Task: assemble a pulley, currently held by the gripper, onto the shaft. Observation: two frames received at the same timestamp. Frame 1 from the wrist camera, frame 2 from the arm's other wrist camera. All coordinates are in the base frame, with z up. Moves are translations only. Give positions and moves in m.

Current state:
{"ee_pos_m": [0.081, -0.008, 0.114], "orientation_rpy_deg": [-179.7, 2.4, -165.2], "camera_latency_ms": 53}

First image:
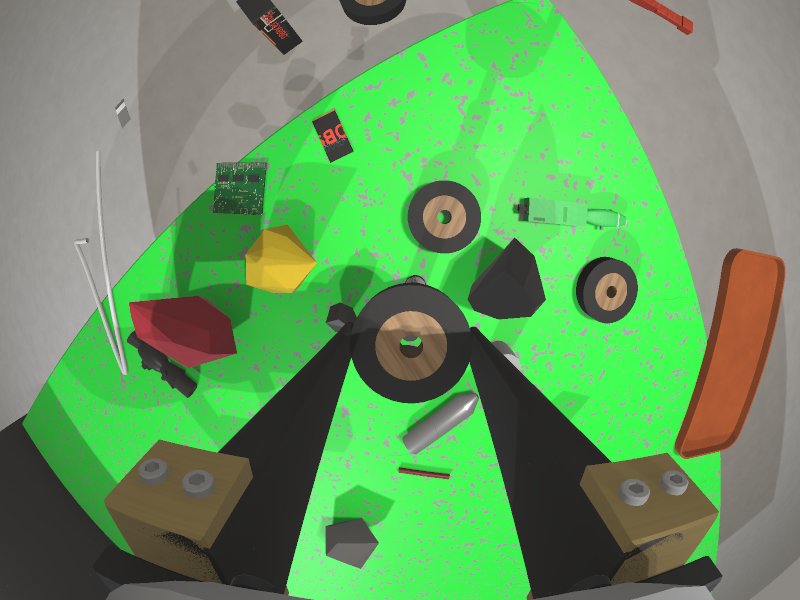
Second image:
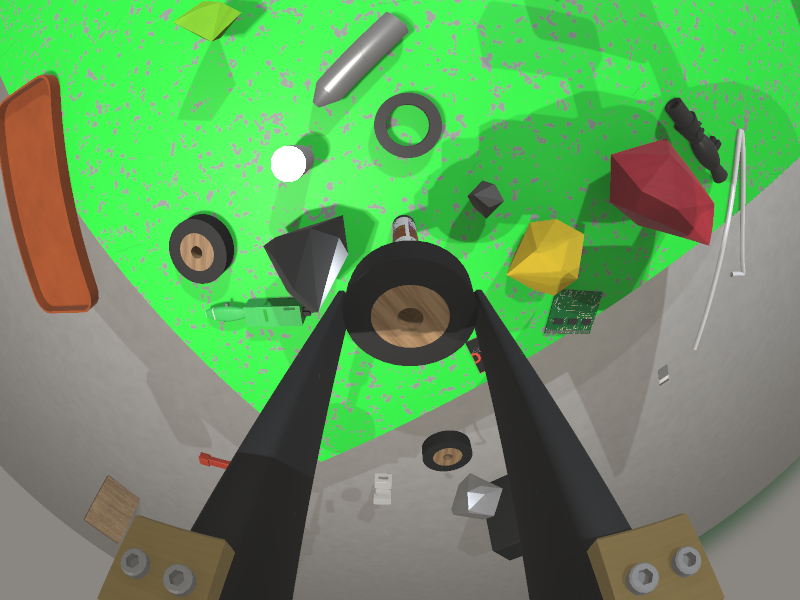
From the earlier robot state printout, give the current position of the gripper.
[0.081, -0.008, 0.114]

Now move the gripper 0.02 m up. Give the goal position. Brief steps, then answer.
Now at [0.081, -0.008, 0.114]
Move by [0.000, 0.000, 0.020]
x: 0.081 + 0.000 = 0.081
y: -0.008 + 0.000 = -0.008
z: 0.114 + 0.020 = 0.134
Answer: [0.081, -0.008, 0.134]
